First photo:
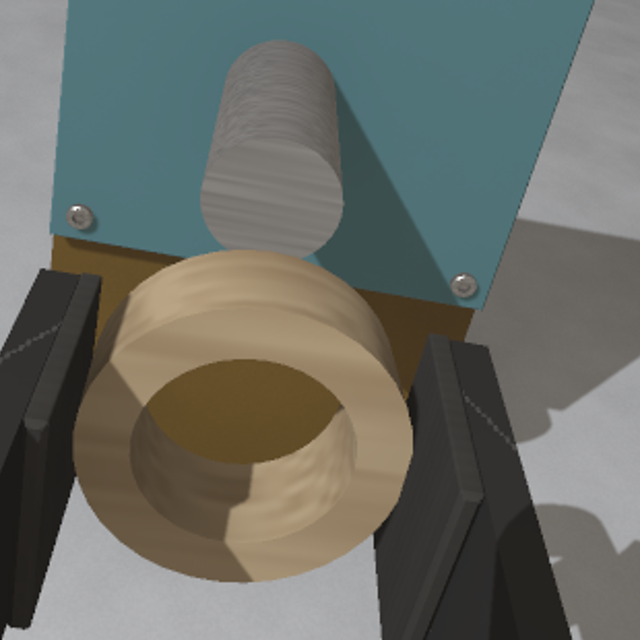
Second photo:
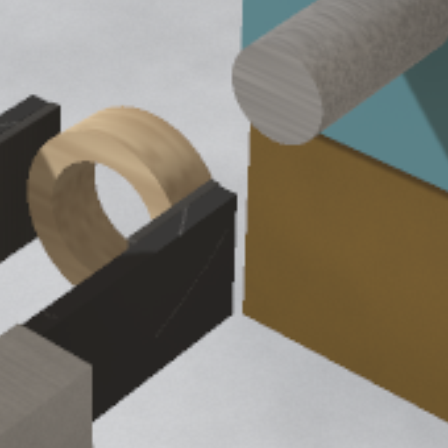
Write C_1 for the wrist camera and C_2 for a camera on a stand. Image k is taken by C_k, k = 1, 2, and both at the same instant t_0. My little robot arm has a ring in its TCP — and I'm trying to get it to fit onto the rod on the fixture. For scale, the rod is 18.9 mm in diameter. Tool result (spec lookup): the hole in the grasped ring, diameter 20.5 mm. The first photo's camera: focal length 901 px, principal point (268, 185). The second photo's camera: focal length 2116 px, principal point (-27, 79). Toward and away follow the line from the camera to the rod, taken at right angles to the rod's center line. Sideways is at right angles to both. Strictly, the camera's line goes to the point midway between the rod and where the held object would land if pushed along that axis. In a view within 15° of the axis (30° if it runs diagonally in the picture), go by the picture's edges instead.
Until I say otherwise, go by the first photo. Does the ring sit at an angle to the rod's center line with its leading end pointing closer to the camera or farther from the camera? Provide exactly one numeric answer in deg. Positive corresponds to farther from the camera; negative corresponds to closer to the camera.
5
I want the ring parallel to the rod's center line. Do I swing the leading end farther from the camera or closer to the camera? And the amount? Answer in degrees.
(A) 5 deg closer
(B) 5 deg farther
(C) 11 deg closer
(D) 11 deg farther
A
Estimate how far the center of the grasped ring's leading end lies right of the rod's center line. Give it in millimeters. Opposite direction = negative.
-1.5
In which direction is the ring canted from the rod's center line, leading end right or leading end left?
left
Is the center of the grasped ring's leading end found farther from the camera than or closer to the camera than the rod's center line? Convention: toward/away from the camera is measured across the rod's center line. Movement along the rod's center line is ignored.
farther
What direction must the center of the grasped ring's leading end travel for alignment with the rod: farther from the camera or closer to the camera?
closer
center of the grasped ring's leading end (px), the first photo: (243, 383)
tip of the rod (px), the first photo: (271, 203)
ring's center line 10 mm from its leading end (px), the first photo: (243, 448)
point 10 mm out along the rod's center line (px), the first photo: (268, 242)
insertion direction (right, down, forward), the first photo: [0.04, -0.46, 0.89]
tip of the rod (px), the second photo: (276, 94)
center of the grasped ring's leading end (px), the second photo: (145, 194)
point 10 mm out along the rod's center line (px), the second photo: (239, 120)
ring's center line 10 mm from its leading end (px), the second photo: (106, 219)
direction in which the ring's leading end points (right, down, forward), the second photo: [0.66, -0.35, 0.66]
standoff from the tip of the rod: 32.7 mm
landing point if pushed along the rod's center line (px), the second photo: (270, 107)
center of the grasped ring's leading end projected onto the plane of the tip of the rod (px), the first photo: (259, 221)
